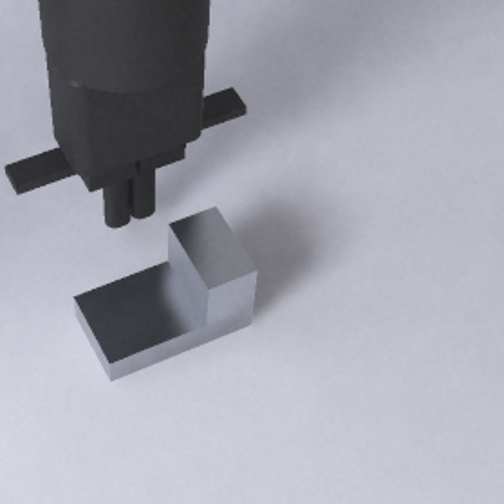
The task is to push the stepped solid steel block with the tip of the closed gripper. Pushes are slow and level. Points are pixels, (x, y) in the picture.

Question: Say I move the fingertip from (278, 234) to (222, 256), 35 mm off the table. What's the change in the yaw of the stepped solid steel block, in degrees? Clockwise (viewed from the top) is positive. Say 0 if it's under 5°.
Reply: 0
